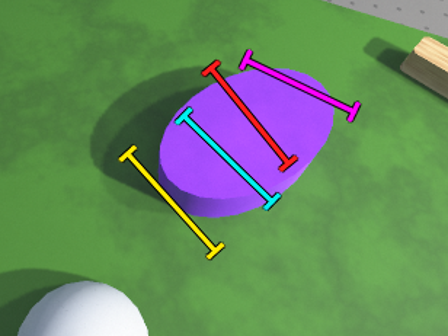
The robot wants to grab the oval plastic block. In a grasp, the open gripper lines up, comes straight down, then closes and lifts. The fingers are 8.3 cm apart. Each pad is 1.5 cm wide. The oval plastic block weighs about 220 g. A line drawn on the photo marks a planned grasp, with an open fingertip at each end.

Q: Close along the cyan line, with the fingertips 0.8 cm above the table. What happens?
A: It's held firmly, and lifts cleanly.
